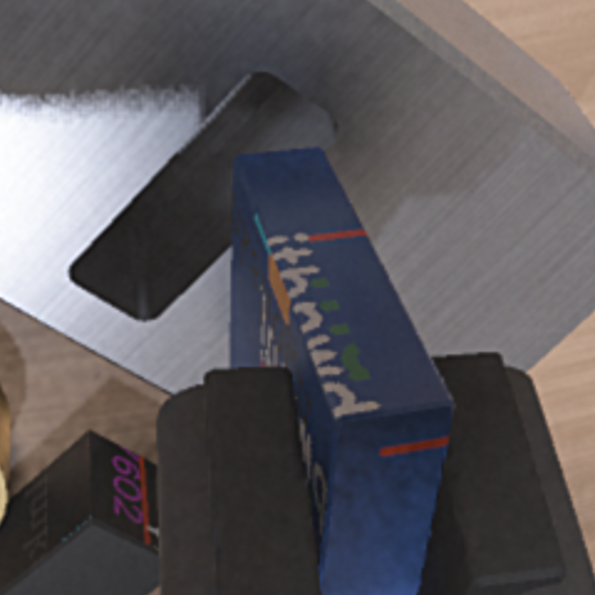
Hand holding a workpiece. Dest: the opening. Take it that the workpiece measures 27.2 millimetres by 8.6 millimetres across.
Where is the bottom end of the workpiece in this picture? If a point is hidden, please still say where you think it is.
x=273, y=268
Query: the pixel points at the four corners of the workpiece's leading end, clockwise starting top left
x=232, y=153, x=323, y=144, x=309, y=367, x=228, y=377
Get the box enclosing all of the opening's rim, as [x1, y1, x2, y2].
[59, 63, 347, 327]
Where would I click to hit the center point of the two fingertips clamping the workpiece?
x=343, y=438
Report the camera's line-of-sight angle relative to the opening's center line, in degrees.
35
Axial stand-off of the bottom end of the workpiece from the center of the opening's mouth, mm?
2.8 mm
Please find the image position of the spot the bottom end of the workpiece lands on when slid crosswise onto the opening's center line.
x=202, y=221
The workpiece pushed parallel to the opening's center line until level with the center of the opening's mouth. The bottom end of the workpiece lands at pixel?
x=269, y=251
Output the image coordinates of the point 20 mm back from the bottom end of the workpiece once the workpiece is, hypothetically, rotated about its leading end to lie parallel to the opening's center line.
x=307, y=408
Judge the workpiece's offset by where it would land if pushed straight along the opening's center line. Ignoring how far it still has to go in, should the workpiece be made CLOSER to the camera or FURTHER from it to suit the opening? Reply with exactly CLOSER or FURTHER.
CLOSER
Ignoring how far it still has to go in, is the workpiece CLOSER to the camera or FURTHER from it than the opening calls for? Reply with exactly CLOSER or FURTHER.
FURTHER
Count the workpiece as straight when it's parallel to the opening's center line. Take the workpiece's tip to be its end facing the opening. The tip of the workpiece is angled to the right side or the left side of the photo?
It is angled to the left side.
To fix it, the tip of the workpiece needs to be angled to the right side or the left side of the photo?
It needs to be angled to the right side.
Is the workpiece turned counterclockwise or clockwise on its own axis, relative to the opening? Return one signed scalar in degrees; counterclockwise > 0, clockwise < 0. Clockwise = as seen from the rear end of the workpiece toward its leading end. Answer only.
40
